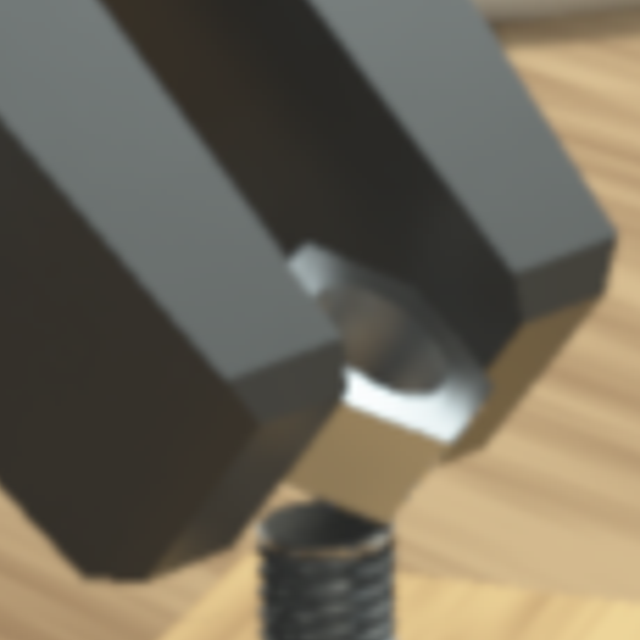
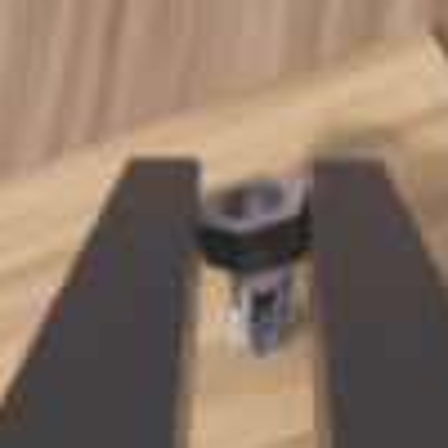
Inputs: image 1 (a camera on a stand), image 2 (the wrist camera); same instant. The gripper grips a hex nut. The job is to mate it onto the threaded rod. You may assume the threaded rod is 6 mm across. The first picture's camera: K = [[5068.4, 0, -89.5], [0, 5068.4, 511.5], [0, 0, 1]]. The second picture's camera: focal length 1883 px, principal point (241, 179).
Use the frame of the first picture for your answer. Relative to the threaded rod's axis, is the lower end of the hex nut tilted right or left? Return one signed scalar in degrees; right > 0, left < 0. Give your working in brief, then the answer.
Lower end at (314, 428)
10 mm back along its center line: (440, 255)
If it were straight, that would be at (311, 197)
The difference has a component of 127.8 px right
At about 25.06 px/mm, that's 127.8 / 25.06 = 5.1 mm
Its top leans asin(5.1 / 10) = 31° that way, so its lower end points left
=> -31

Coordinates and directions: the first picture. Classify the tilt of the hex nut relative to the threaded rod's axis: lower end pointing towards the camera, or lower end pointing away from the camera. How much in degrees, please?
Away, 16 degrees

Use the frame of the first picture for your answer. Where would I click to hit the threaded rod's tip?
(325, 522)

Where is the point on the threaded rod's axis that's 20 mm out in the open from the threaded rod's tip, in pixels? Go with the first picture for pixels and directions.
(319, 56)

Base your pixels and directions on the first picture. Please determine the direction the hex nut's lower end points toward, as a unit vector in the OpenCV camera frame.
[-0.46, 0.68, 0.57]

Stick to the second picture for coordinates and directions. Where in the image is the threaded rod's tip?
(261, 262)

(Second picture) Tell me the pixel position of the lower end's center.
(260, 249)

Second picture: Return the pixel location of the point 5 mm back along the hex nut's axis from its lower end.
(251, 202)

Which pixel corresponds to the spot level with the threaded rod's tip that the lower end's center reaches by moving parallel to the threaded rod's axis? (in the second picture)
(260, 268)

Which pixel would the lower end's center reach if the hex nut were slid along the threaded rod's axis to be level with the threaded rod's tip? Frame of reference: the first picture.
(316, 518)

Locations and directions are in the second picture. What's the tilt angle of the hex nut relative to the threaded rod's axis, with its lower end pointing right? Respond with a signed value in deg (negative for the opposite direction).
11

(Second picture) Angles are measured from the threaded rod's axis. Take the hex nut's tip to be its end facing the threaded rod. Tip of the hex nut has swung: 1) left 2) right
2
